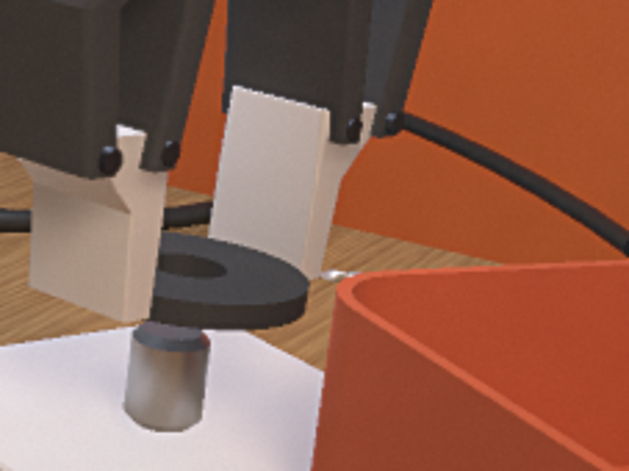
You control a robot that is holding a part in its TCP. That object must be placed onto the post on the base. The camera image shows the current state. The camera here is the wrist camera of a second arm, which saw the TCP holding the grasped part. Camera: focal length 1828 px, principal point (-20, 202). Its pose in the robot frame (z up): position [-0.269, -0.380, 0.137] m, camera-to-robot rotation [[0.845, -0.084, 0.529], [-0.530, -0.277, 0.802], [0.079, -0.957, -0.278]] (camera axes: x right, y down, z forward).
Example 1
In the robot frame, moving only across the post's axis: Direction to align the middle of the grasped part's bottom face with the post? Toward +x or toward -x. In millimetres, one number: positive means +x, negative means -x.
-1
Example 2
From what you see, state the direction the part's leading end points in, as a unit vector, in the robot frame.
[-0.05, -0.01, -1.00]
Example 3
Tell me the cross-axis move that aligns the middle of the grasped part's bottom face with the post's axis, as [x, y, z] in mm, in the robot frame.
[-1.4, -0.1, 0.0]
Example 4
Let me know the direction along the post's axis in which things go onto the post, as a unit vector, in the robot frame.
[0.00, 0.00, -1.00]
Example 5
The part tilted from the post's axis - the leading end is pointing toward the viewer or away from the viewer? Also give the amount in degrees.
2.1 deg toward
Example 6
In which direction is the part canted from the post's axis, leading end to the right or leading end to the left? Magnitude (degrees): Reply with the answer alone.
1.7 deg left
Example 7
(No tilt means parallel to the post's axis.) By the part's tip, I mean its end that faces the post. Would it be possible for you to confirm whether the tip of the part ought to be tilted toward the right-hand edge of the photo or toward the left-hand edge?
It ought to be tilted toward the right-hand edge.
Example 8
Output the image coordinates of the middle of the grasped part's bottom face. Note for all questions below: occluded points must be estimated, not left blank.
(182, 290)
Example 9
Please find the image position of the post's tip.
(172, 329)
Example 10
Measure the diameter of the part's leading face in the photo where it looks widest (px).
247
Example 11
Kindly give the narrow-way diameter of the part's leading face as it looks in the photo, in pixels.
69
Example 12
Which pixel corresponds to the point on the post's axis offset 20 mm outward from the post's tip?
(184, 227)
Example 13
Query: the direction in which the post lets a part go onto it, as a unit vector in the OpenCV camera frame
[-0.08, 0.96, 0.28]
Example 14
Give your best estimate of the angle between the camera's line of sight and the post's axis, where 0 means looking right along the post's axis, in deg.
70.5
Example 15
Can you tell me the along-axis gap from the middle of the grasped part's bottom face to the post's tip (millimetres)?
7
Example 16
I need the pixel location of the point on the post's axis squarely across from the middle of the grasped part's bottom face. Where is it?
(176, 291)
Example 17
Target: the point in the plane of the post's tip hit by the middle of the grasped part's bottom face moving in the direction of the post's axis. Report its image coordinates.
(178, 328)
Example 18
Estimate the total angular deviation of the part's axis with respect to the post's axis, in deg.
2.6
